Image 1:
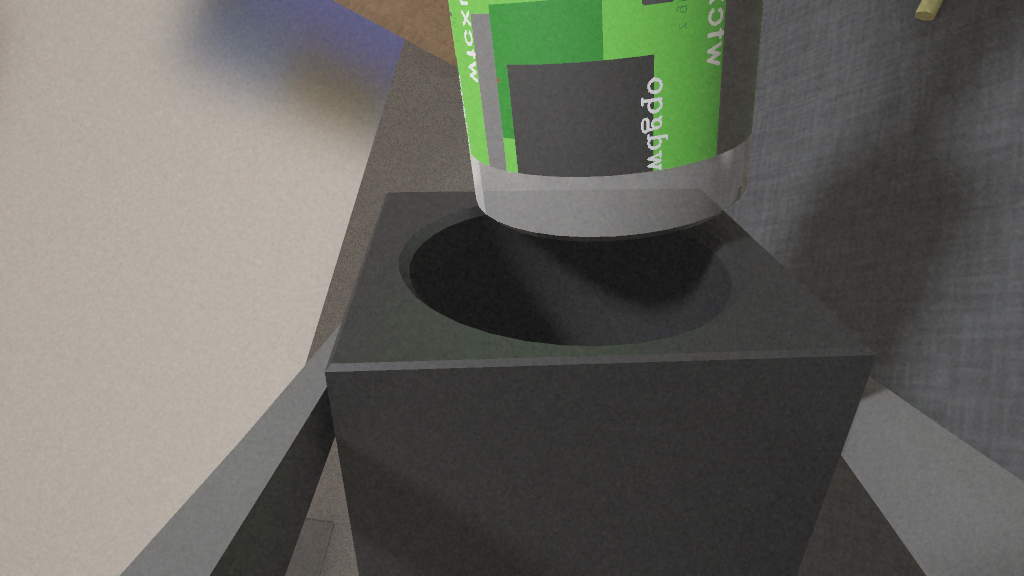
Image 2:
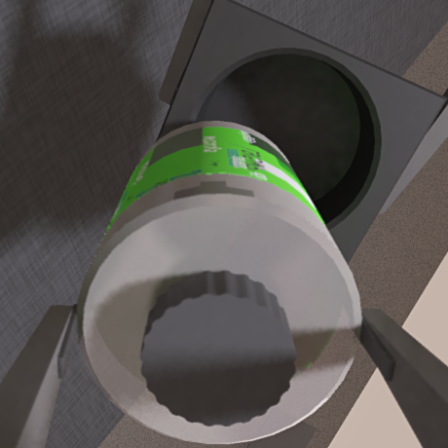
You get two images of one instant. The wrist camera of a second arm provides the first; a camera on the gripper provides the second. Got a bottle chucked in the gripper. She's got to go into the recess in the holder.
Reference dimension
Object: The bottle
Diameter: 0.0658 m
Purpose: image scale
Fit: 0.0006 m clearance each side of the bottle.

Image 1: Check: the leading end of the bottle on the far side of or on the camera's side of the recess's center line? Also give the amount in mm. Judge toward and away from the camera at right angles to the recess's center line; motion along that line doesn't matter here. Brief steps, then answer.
Leading end at [606, 189], recess at [568, 253]
Gap along the axis ≈ 4.2 mm
Pushed straight in, it lands at [605, 205]
Its miss has a component of 50.0 px away from the camera
Scale that way ≈ 1.6 px/mm
Offset = 50.0 / 1.6 = 31.2 mm
=> Far side, 31.2 mm

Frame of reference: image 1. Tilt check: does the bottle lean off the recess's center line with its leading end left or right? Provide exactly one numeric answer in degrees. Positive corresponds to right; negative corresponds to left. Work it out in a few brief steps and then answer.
Leading end at [606, 189]
30 mm back along its center line: [603, 64]
If it were straight, that would be at [618, 63]
The difference has a component of 15.1 px left
At about 4.44 px/mm, that's 15.1 / 4.44 = 3.4 mm
Its tail end leans asin(3.4 / 30) = 7° that way, so its leading end points right
=> 7

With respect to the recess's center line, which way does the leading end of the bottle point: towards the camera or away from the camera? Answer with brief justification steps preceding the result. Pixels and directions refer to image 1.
If it were straight, the bottle would be seen about 72° from end-on
It's seen about 70° from end-on
Its tail end leans 72 - 70 = 2° towards the camera, so its leading end points away from the camera
=> Away

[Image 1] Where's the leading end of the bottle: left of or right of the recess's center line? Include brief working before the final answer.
Leading end at [606, 189], recess at [568, 253]
Gap along the axis ≈ 4.2 mm
Pushed straight in, it lands at [605, 205]
Its miss has a component of 33.2 px right
Scale that way ≈ 4.31 px/mm
Offset = 33.2 / 4.31 = 7.7 mm
=> Right
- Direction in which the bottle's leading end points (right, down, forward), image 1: [0.11, 0.86, 0.49]
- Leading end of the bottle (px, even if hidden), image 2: [211, 208]
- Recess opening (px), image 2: [280, 151]
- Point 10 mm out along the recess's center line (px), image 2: [280, 156]
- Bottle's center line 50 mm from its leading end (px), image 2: [213, 256]
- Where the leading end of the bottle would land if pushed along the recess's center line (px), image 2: [213, 205]

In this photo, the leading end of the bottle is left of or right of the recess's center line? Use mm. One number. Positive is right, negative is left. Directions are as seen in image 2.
-24.0

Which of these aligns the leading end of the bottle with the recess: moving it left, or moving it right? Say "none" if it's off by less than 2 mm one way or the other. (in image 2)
Right
